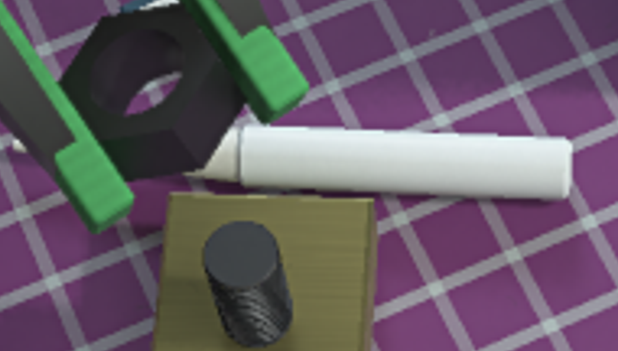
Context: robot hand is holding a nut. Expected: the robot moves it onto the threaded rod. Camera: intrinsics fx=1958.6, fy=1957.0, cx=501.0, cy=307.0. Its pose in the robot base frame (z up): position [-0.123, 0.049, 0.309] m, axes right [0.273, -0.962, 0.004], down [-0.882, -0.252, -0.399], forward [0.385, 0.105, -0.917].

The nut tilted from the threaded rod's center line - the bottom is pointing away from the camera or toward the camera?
toward
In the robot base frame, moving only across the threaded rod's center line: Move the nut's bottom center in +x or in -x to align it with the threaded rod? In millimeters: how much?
+x, 2.2 mm
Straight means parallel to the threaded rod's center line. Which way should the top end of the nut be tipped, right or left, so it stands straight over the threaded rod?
It should be tipped right.
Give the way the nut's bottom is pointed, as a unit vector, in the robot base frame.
[0.00, -0.28, -0.96]
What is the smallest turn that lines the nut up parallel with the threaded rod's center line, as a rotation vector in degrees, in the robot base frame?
[16, 0, 0]
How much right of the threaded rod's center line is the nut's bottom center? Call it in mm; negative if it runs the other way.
-4.0
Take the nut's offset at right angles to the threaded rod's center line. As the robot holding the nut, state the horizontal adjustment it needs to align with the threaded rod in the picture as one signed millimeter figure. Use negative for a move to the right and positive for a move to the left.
-4.0 mm
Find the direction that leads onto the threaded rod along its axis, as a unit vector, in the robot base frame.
[0.00, 0.00, -1.00]
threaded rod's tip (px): (240, 253)
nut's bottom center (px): (169, 114)
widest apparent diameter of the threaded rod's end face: 76 px
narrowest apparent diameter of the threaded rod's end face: 68 px
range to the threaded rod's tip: 29.9 cm
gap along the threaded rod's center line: 45.2 mm
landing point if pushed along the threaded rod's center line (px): (214, 261)
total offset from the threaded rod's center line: 4.0 mm
